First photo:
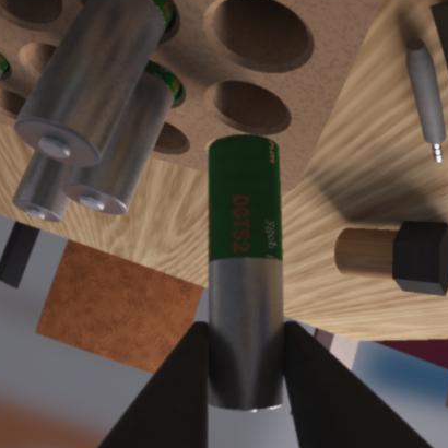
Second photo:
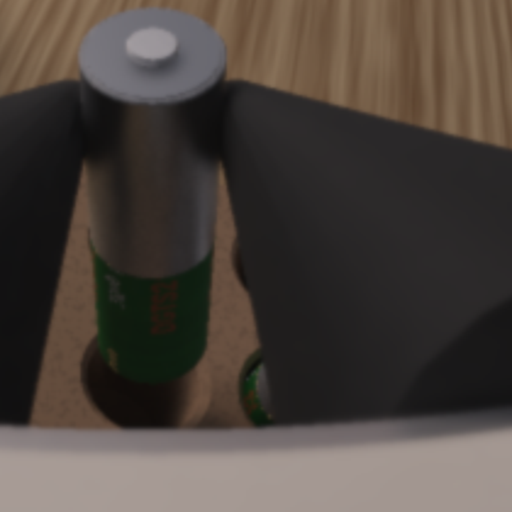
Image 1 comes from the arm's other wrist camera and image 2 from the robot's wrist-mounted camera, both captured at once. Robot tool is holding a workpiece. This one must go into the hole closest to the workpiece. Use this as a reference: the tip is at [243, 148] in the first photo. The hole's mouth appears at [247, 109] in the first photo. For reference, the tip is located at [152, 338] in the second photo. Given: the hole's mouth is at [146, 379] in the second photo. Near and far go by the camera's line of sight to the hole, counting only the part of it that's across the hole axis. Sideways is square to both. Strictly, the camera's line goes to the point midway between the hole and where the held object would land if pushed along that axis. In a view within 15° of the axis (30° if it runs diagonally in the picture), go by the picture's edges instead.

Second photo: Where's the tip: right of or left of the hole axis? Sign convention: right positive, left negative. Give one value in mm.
-3.4
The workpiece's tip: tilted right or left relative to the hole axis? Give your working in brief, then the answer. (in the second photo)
Tip at [152, 338]
50 mm back along its center line: [152, 136]
If it were straight, that would be at [269, 172]
The difference has a component of 115.8 px left
At about 7.56 px/mm, that's 115.8 / 7.56 = 15.3 mm
Its back end leans asin(15.3 / 50) = 18° that way, so its tip points right
So: right
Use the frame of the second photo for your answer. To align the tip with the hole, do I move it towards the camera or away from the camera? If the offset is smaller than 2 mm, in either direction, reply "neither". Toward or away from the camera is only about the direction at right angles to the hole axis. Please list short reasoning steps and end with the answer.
The second photo: tip at [152, 338], hole at [146, 379]
The first photo: tip at [243, 148], hole at [247, 109]
Let g be the gap along the axis, d the offset away from the second photo's camera, and s the offset to the right in the second photo
s ≈ -3.4 mm
In the second photo it looks 6.2 mm out along the axis: 0.5 g + 0.87 d + 0.02 s = 6.2
In the first photo it looks 9.9 mm out along the axis: 0.83 g + 0.5 d - 0.24 s = 9.9
Solving: g = 10.1 mm, d = 1.4 mm
So: neither
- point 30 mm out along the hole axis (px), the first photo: [212, 208]
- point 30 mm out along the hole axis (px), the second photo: [206, 301]
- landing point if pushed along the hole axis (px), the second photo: [135, 362]
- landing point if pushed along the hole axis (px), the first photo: [254, 117]
